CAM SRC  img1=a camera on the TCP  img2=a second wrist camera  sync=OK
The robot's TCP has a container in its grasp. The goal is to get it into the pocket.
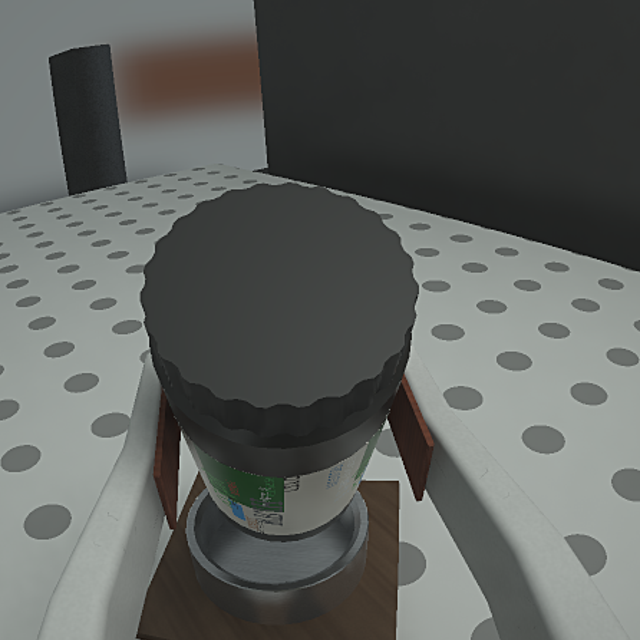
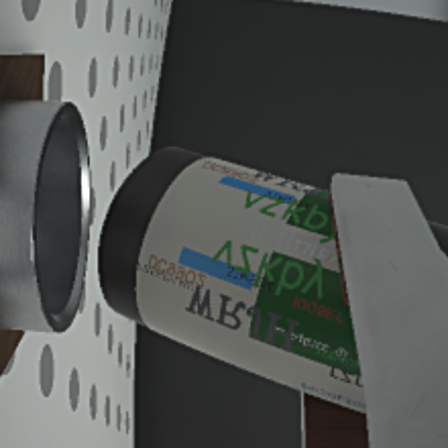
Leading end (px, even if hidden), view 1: (282, 469)
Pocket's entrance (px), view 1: (276, 518)
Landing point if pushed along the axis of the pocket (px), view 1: (285, 517)
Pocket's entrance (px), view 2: (67, 217)

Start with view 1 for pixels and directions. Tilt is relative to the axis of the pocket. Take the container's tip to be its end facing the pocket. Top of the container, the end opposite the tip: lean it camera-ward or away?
Away

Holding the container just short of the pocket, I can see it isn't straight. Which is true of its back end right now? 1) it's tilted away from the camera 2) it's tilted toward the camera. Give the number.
2

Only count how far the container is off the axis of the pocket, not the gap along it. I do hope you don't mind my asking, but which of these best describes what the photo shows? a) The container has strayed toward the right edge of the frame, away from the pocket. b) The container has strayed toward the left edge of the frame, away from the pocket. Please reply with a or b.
a
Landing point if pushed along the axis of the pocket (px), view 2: (68, 227)
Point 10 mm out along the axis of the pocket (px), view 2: (101, 219)
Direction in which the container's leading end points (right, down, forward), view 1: [0.06, 0.63, 0.77]
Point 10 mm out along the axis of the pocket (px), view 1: (275, 499)
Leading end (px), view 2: (148, 230)

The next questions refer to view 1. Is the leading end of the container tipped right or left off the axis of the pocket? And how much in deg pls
Left, 1 degree
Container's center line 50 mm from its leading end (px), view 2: (312, 289)
